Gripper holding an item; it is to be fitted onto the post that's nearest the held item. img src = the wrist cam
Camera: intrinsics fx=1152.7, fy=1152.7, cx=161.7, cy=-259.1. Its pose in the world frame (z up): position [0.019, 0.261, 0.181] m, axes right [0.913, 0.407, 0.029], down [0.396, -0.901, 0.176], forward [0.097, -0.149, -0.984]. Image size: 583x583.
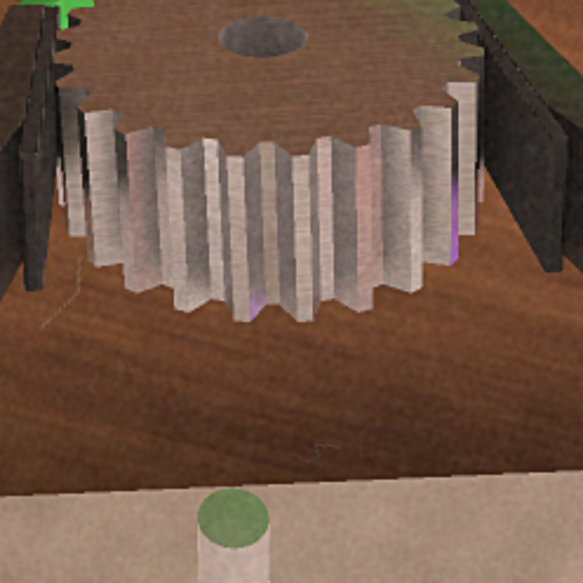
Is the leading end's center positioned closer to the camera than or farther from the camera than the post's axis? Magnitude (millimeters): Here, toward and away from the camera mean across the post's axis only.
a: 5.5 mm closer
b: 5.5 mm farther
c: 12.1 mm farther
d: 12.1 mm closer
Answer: b
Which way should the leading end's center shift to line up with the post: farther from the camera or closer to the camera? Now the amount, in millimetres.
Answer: 5.5 mm closer
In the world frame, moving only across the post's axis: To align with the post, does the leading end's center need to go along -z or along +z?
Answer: +z
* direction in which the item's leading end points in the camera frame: [0.05, 0.98, 0.21]
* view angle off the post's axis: 46 degrees
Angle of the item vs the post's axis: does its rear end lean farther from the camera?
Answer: no
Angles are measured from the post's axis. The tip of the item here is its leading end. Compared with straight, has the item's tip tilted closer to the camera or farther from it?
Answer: Farther from the camera.
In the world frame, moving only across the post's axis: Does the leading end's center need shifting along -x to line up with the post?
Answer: yes
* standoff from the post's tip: 41.4 mm
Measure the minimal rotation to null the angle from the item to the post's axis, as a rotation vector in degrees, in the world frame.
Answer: [-2, -1, -2]
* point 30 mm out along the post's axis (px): [229, 291]
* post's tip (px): [233, 517]
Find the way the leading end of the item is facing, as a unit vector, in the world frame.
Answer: [0.45, -0.89, -0.03]
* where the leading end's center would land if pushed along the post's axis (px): [270, 481]
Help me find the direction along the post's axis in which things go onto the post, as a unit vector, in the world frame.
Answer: [0.43, -0.90, 0.00]
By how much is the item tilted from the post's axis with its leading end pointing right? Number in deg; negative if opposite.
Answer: 1
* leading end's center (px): [267, 175]
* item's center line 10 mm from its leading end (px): [264, 98]
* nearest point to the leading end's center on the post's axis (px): [228, 201]
